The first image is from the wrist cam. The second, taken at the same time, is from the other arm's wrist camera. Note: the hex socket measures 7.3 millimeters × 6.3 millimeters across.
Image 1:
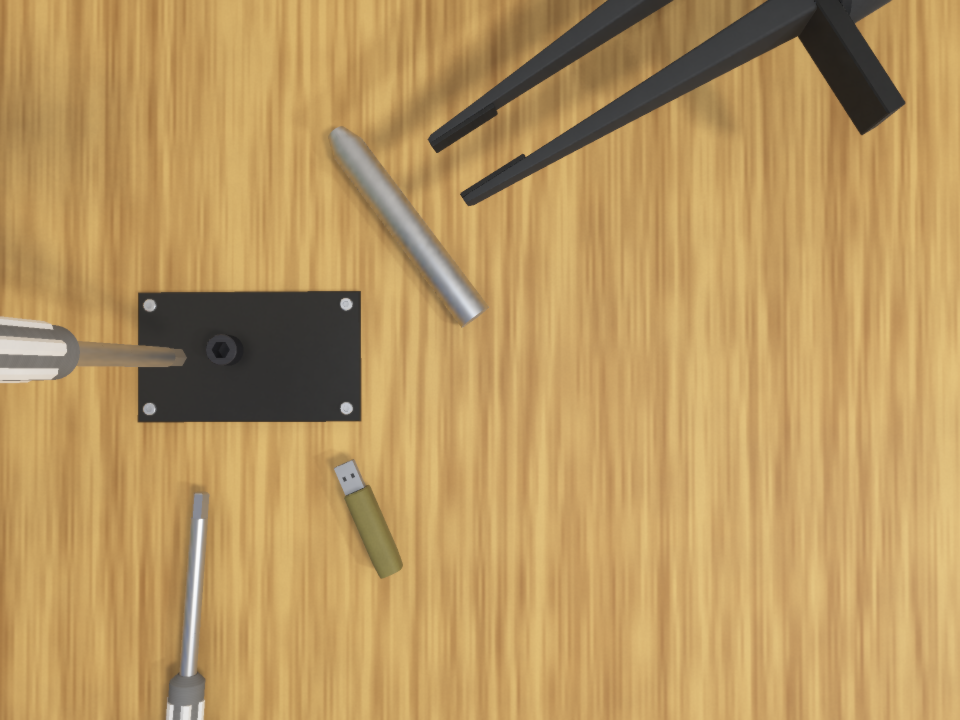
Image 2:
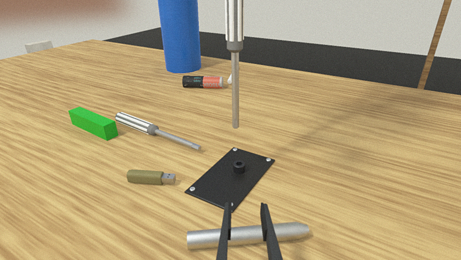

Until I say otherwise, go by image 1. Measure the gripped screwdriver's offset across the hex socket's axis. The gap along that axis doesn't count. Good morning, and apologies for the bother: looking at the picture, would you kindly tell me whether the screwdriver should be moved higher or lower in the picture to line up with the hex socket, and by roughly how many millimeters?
Higher, by 4 mm
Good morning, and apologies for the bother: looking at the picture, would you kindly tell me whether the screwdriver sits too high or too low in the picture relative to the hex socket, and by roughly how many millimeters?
Too low, by 4 mm
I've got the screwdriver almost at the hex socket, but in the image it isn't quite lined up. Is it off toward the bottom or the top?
bottom
